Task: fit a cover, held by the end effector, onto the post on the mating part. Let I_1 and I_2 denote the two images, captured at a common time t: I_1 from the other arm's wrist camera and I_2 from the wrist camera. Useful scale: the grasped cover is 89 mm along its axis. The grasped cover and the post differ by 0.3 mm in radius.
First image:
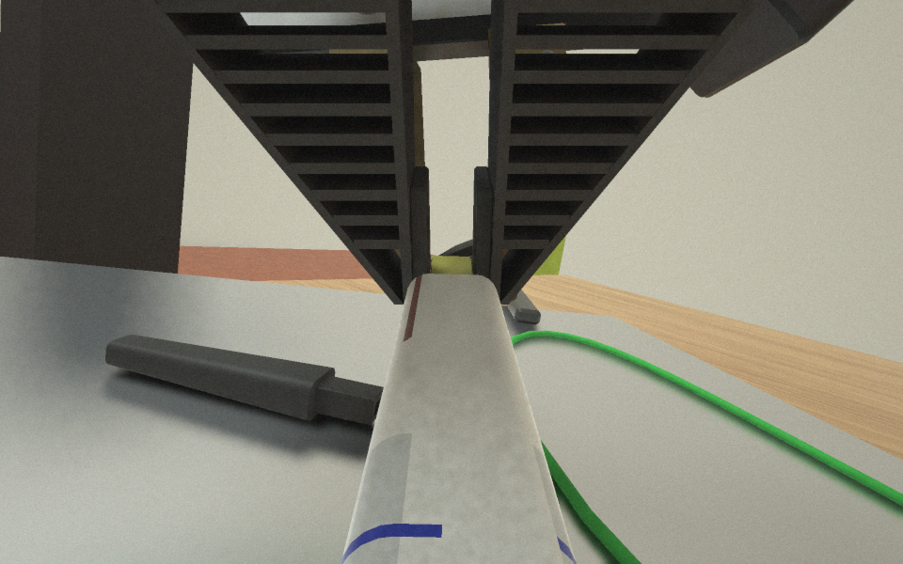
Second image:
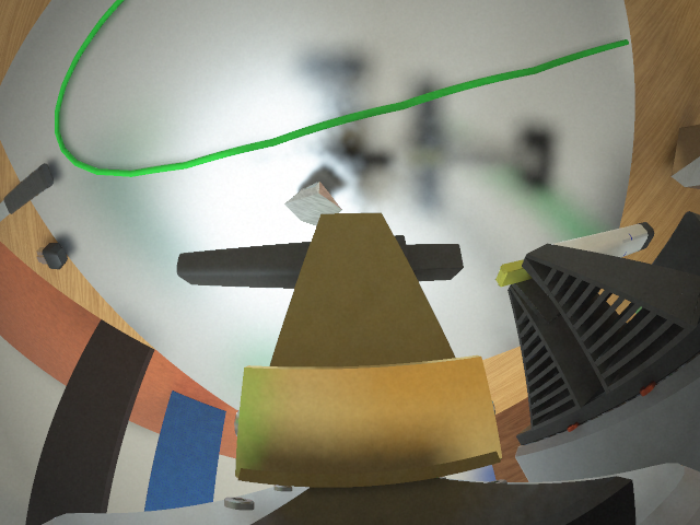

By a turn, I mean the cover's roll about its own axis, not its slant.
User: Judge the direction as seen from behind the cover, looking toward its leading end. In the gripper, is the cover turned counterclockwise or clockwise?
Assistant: Clockwise
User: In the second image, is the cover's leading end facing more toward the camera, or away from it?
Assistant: Away
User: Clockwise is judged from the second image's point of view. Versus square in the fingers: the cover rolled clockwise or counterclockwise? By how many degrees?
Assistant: 18° clockwise
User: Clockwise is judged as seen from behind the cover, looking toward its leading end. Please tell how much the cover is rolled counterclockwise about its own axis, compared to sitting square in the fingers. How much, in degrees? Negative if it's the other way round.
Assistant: -18
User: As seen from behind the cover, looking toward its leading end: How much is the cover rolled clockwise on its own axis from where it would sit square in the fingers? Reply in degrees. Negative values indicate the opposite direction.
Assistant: 18
